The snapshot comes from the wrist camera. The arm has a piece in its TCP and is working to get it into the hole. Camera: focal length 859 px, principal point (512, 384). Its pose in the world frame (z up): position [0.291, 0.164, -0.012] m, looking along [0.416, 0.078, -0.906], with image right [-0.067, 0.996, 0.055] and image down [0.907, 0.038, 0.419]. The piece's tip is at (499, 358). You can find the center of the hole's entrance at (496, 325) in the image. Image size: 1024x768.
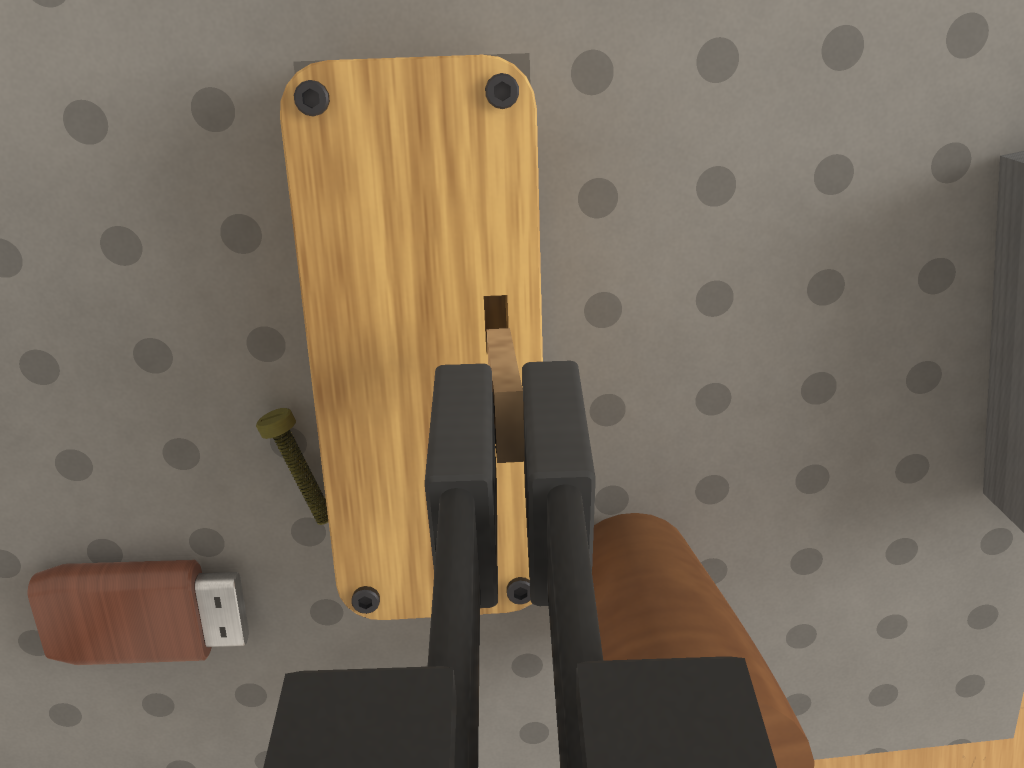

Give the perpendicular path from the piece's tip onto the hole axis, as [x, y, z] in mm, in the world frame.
[-2.7, -0.2, -0.2]
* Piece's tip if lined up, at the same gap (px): (499, 342)
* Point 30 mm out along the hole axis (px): (504, 382)
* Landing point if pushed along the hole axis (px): (497, 340)

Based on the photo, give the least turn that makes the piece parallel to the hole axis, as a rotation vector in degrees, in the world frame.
[1, -1, 0]
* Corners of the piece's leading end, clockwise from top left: (486, 329), (509, 328), (512, 387), (489, 388)
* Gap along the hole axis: 10 mm
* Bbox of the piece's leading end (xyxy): [486, 328, 512, 388]

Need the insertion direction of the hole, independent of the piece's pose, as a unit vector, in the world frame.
[0.09, 0.01, -1.00]

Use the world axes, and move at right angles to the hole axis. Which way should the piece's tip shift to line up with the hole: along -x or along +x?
-x
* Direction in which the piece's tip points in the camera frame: [-0.06, -0.35, 0.94]

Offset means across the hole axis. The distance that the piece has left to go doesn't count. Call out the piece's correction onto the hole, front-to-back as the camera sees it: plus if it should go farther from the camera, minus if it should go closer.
-3 mm

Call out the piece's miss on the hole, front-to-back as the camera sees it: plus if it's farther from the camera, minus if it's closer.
+3 mm

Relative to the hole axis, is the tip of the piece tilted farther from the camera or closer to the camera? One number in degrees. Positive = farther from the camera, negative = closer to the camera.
-1
